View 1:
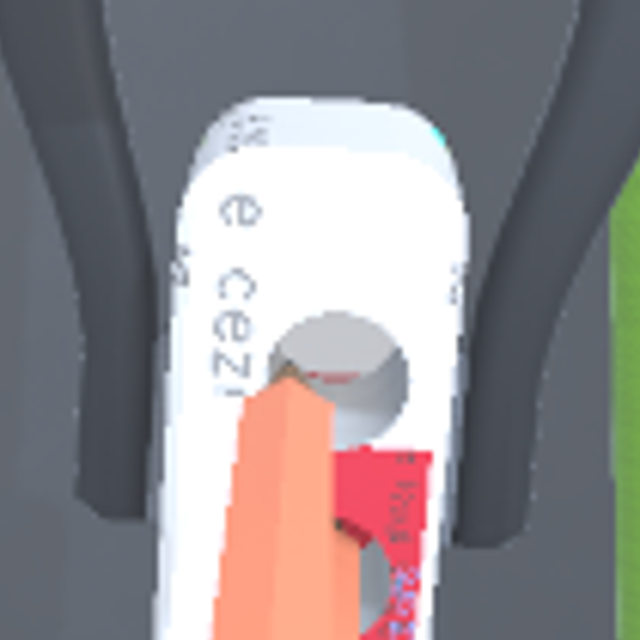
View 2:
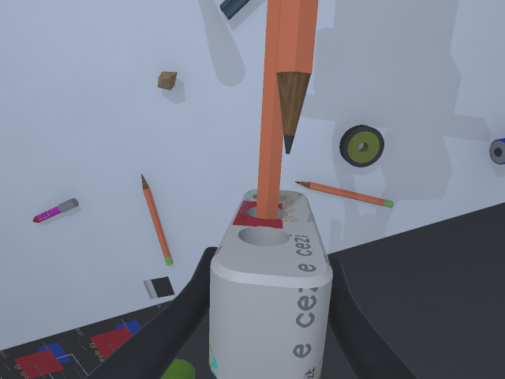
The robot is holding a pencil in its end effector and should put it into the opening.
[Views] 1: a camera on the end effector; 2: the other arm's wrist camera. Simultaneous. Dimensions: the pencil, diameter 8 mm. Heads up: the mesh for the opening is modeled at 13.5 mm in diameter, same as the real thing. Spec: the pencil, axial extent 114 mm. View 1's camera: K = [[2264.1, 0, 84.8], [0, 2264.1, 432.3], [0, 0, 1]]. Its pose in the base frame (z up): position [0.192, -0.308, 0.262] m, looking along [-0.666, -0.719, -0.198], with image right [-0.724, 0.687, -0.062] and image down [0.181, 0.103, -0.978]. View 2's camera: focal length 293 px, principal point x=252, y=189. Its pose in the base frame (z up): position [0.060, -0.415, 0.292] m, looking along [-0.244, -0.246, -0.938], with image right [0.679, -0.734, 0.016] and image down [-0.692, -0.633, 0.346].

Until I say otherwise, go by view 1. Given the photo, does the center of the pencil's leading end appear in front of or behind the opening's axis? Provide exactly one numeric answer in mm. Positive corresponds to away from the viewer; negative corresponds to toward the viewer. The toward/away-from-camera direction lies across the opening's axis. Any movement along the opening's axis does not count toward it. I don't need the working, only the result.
-8.2
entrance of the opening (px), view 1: x=336, y=381
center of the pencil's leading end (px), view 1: x=290, y=365
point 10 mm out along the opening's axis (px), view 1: x=336, y=415
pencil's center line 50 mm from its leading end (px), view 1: x=272, y=603
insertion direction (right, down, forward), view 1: [0.11, -0.32, 0.94]
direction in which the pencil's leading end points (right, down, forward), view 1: [0.11, -0.32, 0.94]
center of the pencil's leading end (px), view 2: x=287, y=153
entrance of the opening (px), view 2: x=263, y=235
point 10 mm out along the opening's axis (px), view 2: x=266, y=198
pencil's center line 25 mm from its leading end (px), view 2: x=297, y=26
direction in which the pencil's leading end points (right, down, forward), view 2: [-0.05, 0.97, 0.23]
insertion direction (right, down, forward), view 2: [-0.05, 0.97, 0.23]
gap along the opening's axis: 22.4 mm
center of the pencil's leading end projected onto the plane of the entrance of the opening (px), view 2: x=280, y=250
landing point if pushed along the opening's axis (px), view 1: x=295, y=293
